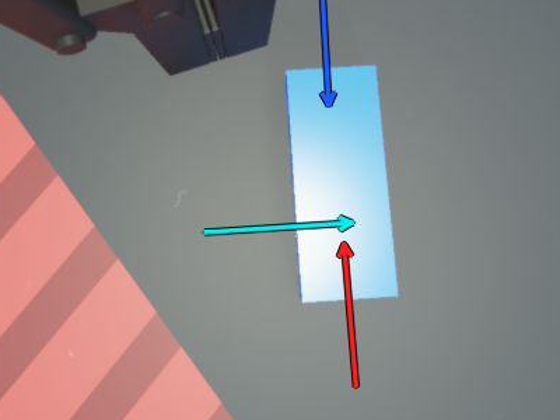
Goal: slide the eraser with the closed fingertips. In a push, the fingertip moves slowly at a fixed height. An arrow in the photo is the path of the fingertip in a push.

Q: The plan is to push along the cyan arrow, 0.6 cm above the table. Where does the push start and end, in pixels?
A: From (205, 232) to (351, 222)

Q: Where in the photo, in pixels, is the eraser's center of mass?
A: (337, 181)

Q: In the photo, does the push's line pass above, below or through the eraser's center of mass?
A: Below it

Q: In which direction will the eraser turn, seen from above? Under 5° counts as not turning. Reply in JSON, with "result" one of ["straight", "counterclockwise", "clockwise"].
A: {"result": "counterclockwise"}
